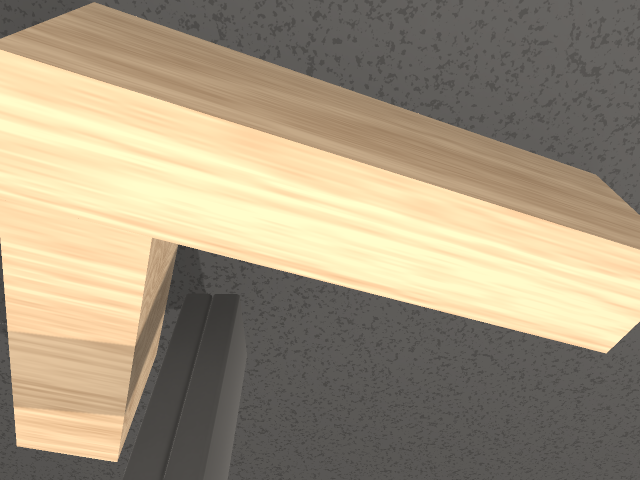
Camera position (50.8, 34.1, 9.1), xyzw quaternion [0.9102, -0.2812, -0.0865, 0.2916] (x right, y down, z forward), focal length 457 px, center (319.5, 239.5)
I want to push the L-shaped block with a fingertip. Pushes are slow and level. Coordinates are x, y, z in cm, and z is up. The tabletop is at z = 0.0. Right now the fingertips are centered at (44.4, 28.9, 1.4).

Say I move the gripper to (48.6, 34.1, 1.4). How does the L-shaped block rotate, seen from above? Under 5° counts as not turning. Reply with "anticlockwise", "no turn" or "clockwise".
clockwise

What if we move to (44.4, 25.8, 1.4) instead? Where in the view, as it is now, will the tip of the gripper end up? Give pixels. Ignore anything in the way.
(295, 392)

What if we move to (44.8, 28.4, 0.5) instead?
(247, 302)
